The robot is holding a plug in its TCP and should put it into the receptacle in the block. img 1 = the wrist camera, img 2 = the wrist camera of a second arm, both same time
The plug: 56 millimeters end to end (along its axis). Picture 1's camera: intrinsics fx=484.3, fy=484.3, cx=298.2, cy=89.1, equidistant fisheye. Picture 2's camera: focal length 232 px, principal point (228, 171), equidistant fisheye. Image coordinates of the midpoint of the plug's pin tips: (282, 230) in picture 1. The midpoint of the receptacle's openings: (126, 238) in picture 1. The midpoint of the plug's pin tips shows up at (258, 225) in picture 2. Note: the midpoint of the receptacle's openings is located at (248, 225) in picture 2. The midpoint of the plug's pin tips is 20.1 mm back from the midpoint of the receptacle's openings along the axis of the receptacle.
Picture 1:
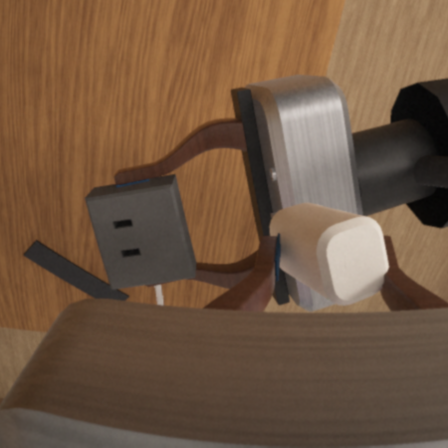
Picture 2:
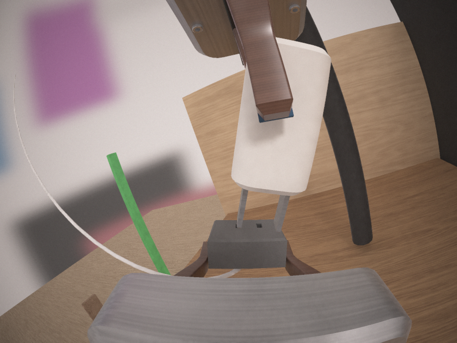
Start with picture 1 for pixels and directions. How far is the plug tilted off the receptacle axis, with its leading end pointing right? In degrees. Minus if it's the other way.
-11
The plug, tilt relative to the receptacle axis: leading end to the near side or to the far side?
Far side
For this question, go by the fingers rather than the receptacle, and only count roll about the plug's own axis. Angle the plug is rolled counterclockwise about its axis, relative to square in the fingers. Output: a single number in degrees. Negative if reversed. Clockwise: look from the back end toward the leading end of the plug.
13
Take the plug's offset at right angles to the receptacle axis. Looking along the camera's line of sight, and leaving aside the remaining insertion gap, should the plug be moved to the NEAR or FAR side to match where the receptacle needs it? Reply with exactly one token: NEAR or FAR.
FAR
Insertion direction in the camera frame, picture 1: [-0.16, -0.08, 0.98]
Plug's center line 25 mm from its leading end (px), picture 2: (273, 152)
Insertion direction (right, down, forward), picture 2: [0.02, 1.00, 0.08]
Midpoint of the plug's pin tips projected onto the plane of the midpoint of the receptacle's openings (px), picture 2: (256, 277)
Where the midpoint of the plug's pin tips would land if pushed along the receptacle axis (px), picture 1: (275, 211)
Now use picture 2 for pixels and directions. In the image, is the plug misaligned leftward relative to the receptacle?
No
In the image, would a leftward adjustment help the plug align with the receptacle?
Yes
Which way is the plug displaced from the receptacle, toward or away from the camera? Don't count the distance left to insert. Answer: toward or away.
toward
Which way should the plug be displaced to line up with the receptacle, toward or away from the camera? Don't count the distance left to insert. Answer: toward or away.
away
